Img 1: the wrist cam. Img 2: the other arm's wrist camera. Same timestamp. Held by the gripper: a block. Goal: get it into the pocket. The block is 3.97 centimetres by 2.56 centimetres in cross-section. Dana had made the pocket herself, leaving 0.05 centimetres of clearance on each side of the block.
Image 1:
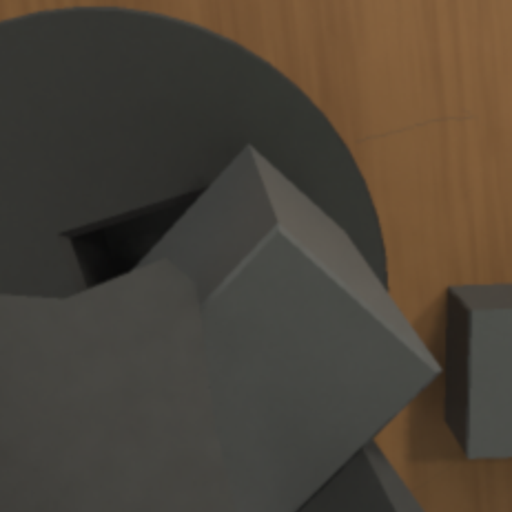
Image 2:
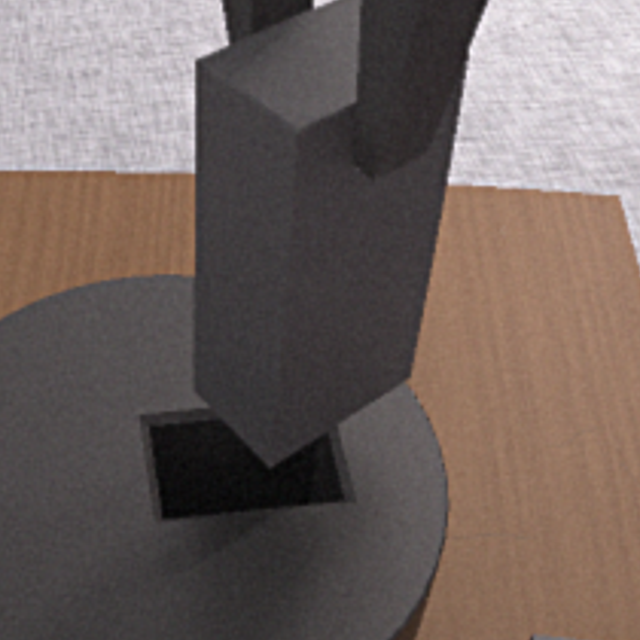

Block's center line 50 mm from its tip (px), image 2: [321, 210]
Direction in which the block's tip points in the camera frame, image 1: [0.01, -0.23, 0.97]
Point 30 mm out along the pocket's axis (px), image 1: [171, 304]
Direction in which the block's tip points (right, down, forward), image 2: [0.07, 0.57, 0.82]
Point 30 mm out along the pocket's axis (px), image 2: [251, 368]

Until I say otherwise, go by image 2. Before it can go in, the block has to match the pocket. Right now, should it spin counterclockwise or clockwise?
clockwise

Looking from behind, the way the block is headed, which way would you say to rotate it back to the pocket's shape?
Clockwise.
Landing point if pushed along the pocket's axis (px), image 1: [226, 241]

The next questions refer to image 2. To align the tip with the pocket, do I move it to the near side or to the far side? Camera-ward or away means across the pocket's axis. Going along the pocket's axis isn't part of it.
Near side
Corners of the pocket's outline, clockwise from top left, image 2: [148, 420], [323, 403], [346, 496], [162, 514]

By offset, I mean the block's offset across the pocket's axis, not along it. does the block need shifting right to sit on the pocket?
no

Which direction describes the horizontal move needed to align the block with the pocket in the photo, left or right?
Left
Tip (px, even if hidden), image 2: [303, 386]

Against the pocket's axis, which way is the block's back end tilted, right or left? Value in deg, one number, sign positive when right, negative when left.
0
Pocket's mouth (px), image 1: [176, 269]

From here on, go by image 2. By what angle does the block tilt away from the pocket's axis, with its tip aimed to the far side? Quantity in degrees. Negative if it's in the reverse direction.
0
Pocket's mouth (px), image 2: [245, 457]
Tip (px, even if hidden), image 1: [227, 261]
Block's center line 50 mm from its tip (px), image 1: [233, 333]
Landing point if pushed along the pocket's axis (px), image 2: [296, 443]

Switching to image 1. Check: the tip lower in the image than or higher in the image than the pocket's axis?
Higher

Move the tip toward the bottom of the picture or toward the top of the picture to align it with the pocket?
Down
